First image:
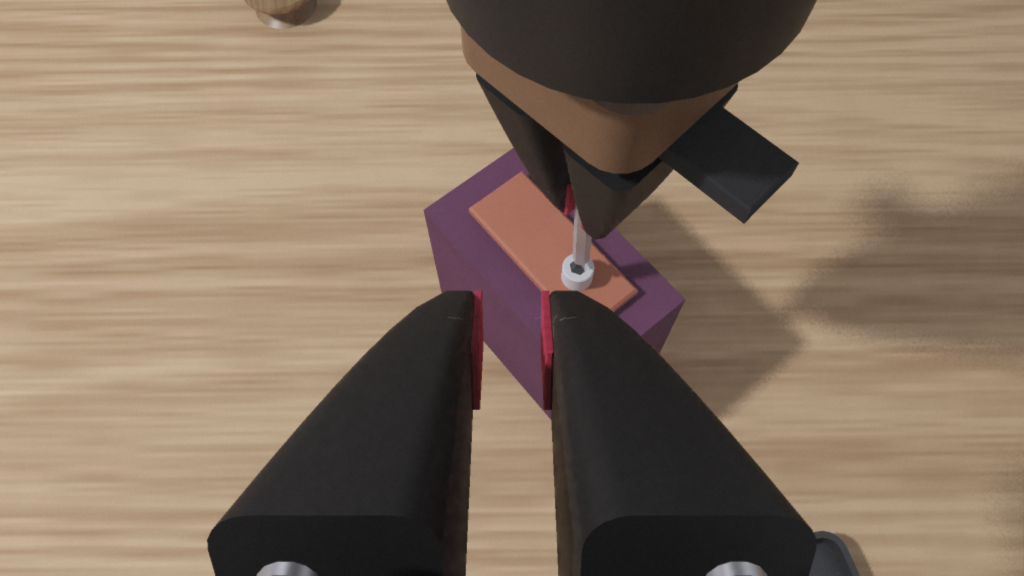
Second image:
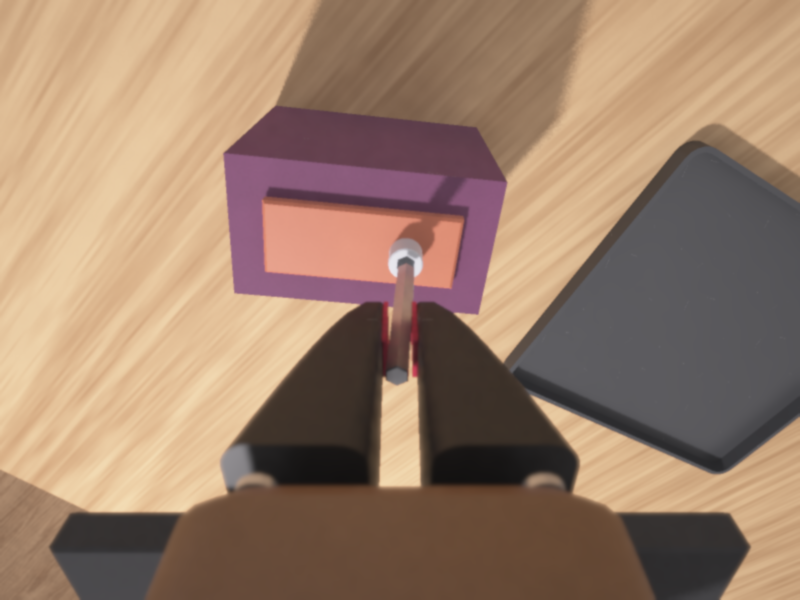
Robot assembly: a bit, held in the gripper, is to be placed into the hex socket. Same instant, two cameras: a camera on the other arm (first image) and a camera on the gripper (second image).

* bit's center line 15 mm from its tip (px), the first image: (582, 235)
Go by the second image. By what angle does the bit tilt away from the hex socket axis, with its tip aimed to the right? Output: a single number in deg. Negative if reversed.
3
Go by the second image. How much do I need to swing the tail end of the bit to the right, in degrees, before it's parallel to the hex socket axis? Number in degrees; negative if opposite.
3
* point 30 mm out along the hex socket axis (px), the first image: (585, 223)
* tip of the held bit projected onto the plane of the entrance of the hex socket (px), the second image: (406, 263)
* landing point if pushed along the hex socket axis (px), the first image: (579, 265)
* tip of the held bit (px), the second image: (406, 271)
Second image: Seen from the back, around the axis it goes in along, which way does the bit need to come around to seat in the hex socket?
Clockwise
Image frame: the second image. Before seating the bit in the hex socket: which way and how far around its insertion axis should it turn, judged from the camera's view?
clockwise 6°
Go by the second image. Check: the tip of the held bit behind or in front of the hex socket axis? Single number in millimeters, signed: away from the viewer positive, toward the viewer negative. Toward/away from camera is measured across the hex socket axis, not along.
-0.6
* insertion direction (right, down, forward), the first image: [0.01, 0.41, 0.91]
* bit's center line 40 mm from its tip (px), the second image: (399, 353)
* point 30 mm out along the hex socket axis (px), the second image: (406, 318)
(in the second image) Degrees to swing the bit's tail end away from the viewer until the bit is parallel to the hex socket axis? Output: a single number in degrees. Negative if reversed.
0
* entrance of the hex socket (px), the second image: (405, 264)
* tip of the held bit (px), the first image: (581, 258)
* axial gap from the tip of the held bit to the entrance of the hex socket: 5.3 mm
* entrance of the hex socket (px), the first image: (578, 266)
